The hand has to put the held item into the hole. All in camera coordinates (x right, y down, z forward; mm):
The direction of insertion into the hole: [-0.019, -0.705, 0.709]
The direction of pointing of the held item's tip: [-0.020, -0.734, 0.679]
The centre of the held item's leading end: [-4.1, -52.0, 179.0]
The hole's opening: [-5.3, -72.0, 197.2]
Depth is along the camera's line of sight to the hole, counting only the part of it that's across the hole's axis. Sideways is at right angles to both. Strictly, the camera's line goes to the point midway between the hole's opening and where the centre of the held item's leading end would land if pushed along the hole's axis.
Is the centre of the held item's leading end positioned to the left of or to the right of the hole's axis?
right
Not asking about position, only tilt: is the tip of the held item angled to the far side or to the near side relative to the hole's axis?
near side
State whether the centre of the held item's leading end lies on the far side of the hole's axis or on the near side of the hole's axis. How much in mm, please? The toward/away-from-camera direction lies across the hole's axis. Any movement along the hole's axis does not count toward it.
far side, 1.3 mm
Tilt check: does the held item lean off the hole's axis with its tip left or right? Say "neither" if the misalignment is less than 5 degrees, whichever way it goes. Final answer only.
neither
